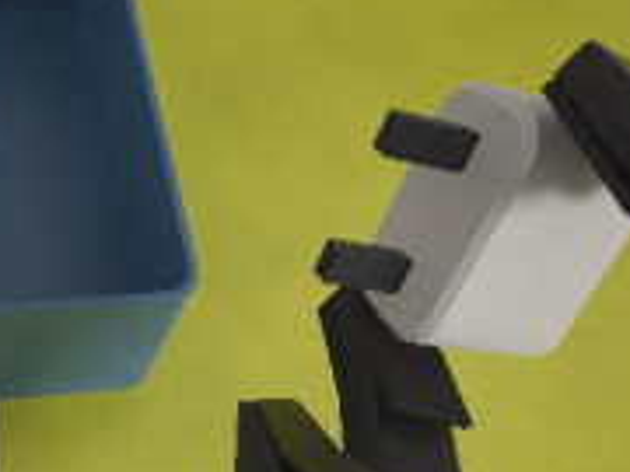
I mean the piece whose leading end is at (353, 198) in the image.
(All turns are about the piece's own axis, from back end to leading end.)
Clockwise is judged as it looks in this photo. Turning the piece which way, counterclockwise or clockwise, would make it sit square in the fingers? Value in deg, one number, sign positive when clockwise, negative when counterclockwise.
17

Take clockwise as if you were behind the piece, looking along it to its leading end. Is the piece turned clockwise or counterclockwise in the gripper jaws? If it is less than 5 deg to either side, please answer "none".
Clockwise

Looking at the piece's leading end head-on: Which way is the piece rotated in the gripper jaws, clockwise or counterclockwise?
Counterclockwise

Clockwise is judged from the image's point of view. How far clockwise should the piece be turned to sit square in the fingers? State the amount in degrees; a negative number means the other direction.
17
